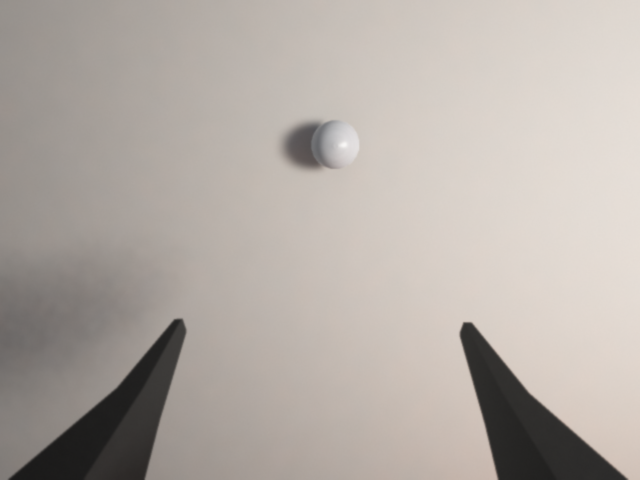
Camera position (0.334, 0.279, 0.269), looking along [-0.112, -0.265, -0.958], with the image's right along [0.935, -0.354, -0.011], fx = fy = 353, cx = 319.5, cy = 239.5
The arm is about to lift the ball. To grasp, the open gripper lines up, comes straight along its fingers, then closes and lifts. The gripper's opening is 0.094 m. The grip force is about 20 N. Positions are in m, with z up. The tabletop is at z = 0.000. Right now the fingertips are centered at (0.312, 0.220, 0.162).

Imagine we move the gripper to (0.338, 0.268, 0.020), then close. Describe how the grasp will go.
It's held firmly, and lifts cleanly.
